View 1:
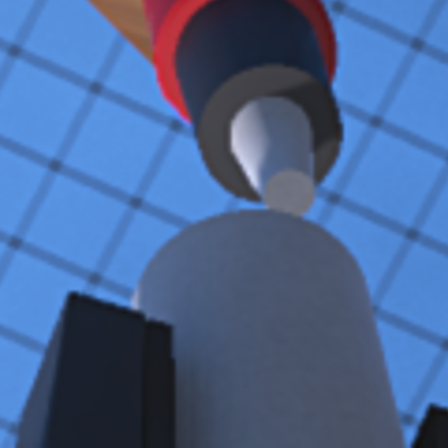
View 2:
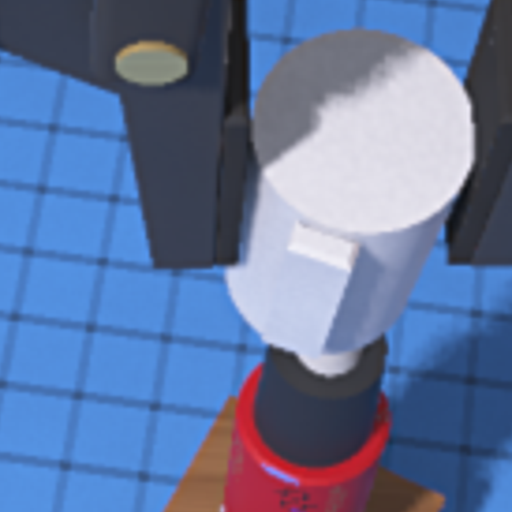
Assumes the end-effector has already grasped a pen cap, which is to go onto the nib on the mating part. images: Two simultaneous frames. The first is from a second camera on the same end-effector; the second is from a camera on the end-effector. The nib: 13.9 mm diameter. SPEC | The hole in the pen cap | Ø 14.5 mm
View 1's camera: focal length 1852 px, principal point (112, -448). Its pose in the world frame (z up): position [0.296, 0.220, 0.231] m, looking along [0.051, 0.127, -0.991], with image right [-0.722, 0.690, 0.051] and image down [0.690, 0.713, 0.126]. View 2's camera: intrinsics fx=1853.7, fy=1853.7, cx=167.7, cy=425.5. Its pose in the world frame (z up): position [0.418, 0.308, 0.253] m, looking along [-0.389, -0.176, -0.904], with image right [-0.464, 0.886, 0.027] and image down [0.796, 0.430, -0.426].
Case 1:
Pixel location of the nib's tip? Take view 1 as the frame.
(289, 194)
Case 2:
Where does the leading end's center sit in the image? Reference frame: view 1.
(250, 310)
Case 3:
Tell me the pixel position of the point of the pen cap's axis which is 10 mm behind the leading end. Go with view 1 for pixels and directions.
(264, 407)
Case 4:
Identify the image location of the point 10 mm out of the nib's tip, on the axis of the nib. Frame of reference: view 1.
(309, 258)
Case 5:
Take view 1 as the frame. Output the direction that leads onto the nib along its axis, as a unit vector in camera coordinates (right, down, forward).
[-0.05, -0.13, 0.99]
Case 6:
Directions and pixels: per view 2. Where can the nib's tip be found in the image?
(340, 294)
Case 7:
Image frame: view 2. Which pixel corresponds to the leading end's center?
(319, 266)
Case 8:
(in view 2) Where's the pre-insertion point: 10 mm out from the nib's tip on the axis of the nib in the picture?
(352, 242)
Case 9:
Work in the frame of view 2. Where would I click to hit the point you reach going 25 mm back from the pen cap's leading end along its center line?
(357, 149)
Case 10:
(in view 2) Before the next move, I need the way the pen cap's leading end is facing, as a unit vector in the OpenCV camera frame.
[-0.04, 0.29, 0.96]
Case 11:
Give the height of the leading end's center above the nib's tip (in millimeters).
12.3 mm
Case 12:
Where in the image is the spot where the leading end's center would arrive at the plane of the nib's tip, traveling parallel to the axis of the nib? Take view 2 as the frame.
(306, 329)
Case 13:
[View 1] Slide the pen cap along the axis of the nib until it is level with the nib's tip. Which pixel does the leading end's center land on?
(231, 228)
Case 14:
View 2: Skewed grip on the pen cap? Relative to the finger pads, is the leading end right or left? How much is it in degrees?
left, 3°
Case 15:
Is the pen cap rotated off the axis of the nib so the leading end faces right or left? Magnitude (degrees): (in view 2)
left, 3°
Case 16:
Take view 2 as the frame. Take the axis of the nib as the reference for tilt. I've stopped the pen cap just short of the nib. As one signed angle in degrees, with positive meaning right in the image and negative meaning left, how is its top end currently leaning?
3°
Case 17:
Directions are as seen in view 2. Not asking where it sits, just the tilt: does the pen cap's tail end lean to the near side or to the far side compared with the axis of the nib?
near side
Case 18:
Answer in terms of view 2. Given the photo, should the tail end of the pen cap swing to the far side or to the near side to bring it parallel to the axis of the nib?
far side
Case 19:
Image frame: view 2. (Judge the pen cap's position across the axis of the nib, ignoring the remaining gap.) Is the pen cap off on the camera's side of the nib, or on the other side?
the camera's side
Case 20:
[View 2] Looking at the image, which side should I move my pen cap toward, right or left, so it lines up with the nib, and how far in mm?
Right, 2.6 mm
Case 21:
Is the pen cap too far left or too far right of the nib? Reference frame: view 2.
left
